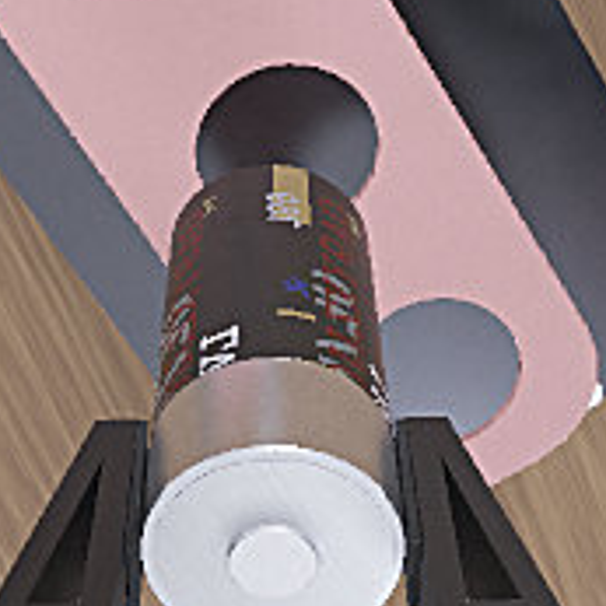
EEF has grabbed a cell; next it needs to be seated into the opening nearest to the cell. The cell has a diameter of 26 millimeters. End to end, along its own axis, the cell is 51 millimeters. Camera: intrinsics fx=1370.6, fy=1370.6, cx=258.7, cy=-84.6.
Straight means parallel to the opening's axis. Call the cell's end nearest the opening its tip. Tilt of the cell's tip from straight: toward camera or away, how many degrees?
Toward, 3.9°

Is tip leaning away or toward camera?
toward

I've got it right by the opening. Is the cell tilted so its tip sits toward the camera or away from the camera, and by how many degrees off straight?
Tip toward the camera, 3.9°

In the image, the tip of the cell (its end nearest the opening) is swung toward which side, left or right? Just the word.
right

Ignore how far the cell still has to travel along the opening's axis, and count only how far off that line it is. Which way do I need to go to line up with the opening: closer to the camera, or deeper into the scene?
Closer to the camera.

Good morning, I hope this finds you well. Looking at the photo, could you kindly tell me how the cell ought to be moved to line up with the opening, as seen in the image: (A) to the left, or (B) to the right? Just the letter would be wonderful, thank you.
B

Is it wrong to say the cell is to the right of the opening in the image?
Yes

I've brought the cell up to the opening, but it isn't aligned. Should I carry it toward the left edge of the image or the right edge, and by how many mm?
The right edge, 5 mm
